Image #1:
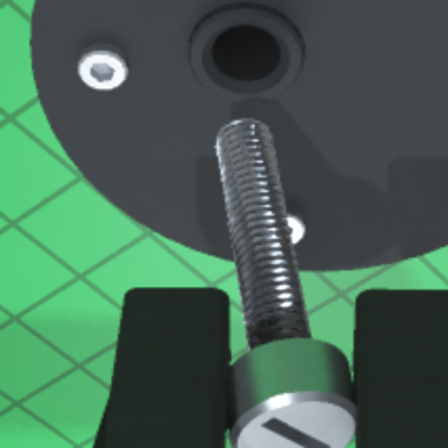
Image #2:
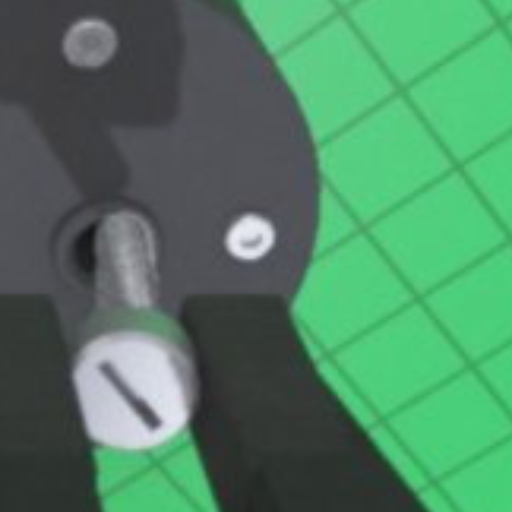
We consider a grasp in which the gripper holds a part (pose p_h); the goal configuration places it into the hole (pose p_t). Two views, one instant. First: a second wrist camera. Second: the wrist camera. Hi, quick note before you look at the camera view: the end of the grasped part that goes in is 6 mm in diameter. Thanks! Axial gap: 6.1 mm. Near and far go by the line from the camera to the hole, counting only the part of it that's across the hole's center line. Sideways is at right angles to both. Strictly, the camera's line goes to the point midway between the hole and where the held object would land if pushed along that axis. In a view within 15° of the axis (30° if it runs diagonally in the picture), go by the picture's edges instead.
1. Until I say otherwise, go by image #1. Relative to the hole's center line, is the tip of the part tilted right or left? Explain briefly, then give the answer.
Tip at (243, 136)
30 mm back along its center line: (287, 385)
If it were straight, that would be at (229, 362)
The difference has a component of 59.7 px right
At about 11.49 px/mm, that's 59.7 / 11.49 = 5.2 mm
Its rear end leans asin(5.2 / 30) = 10° that way, so its tip points left
=> Left
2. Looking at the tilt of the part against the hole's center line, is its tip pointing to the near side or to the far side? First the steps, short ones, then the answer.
If it were straight, the part would be seen about 40° from end-on
It's seen about 47° from end-on
Its rear end leans 47 - 40 = 7° to the far side, so its tip points to the near side
=> Near side
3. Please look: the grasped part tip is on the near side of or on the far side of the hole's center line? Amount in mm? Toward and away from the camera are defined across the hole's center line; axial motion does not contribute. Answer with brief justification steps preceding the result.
Image #1: tip at (243, 136), hole at (245, 59)
Image #2: tip at (123, 238), hole at (108, 253)
Let g be the gap along the axis, d the offset away from image #1's camera, and s the offset to the right in image #1
s ≈ 0.2 mm
In image #1 it looks 8.0 mm out along the axis: 0.6 g + 0.8 d = 8.0
In image #2 it looks -1.1 mm out along the axis: 0.53 g - 0.78 d - 0.34 s = -1.1
Solving: g = 6.1 mm, d = 5.4 mm
=> 5.4 mm to the far side
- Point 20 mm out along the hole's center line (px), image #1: (237, 187)
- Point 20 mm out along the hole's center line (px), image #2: (142, 357)
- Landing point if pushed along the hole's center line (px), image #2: (114, 209)
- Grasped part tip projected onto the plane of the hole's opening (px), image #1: (245, 100)
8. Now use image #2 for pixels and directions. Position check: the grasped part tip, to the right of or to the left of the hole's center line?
Right
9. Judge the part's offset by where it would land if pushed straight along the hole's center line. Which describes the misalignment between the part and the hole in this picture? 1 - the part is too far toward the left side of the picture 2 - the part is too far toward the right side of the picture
2
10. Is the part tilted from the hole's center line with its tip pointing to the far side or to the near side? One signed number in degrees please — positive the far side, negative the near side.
10
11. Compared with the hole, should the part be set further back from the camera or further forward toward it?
Further back
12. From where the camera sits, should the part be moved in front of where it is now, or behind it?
behind
